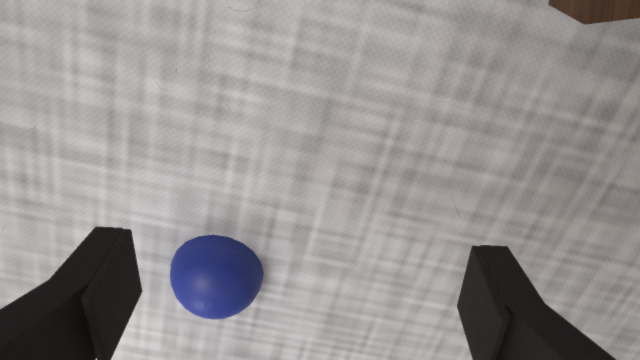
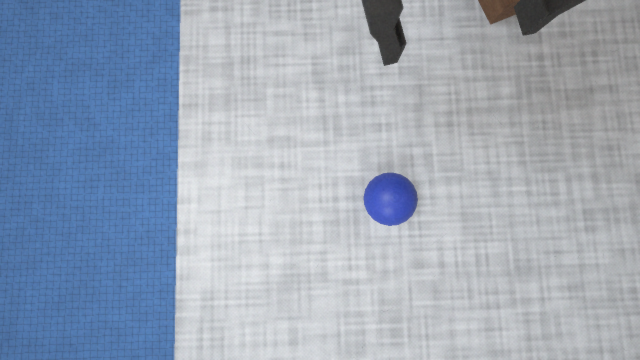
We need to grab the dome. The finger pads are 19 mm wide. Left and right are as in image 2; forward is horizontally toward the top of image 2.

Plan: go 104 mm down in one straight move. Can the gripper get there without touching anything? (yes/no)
no
